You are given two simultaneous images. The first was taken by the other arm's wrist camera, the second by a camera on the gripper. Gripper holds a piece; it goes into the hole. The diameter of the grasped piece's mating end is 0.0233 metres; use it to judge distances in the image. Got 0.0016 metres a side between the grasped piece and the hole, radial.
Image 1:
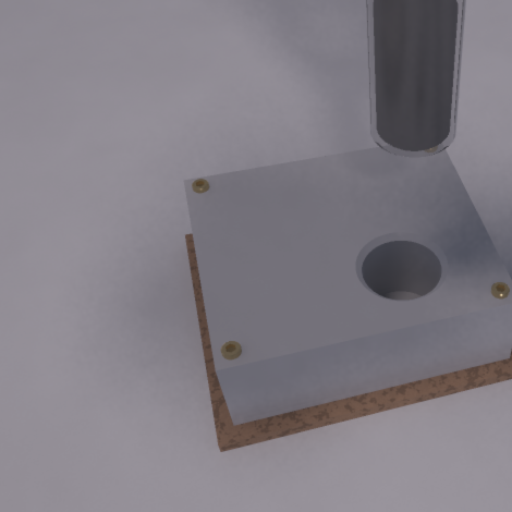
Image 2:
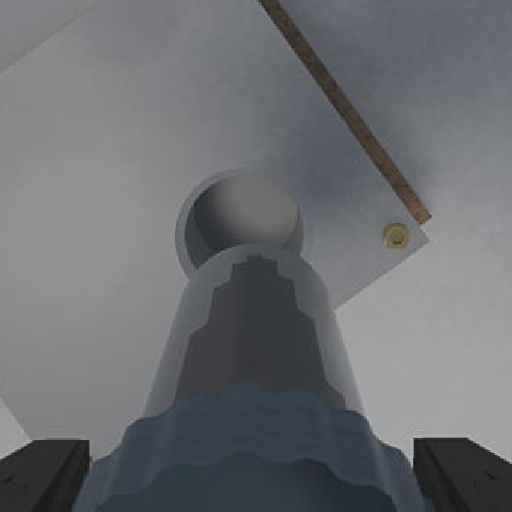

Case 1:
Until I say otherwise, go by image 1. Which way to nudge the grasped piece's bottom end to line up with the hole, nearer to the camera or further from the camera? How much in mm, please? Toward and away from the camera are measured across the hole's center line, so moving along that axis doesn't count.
0.5 mm further
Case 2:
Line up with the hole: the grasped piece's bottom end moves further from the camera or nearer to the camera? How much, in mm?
0.5 mm further
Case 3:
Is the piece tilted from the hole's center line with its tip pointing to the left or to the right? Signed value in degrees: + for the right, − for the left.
0
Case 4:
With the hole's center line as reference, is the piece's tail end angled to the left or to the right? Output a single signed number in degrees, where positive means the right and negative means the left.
0
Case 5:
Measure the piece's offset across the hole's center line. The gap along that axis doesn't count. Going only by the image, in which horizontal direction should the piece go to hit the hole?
Leftward
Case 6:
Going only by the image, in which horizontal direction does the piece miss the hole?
Rightward
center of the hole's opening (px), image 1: (401, 265)
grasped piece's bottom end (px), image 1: (413, 132)
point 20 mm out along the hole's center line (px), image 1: (402, 221)
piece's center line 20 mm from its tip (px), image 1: (414, 67)
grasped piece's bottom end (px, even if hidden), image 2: (255, 320)
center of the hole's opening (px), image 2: (244, 236)
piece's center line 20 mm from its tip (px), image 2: (255, 376)
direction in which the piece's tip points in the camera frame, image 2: [-0.01, -0.01, 1.00]
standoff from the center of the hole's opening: 54.3 mm
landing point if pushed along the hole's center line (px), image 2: (255, 235)
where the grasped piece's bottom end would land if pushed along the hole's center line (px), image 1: (409, 266)
